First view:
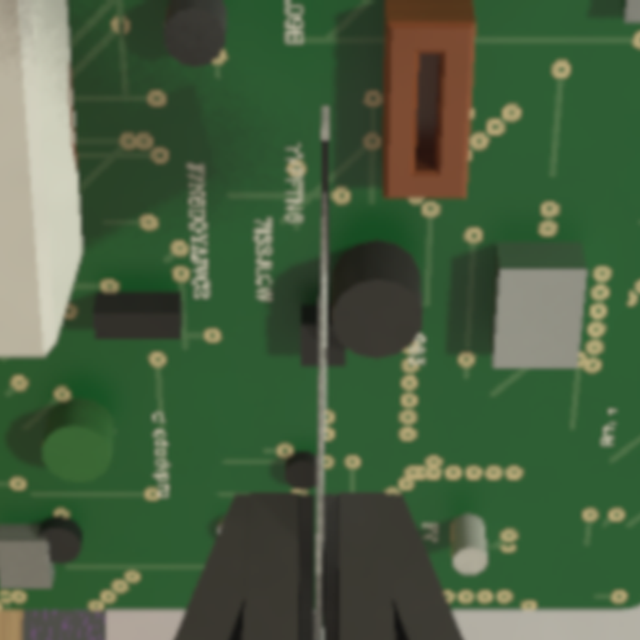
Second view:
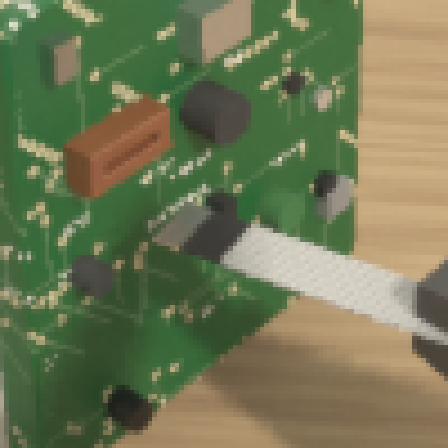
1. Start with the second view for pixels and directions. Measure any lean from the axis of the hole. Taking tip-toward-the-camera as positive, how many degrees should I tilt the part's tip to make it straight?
-8 degrees
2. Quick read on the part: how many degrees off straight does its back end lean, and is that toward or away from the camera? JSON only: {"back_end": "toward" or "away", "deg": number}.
{"back_end": "away", "deg": 8}
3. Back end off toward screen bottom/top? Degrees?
Toward screen top, 8°
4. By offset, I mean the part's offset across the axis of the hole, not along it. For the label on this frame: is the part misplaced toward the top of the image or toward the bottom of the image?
Bottom
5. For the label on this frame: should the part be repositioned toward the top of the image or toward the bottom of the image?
Top
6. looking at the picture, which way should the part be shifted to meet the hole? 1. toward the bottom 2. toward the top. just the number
2
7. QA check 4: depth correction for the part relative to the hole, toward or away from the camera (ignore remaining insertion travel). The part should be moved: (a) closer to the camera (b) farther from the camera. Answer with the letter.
a
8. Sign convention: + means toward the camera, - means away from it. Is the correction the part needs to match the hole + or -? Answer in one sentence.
The correction is +.
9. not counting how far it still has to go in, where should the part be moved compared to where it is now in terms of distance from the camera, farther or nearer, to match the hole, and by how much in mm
nearer, 5.9 mm
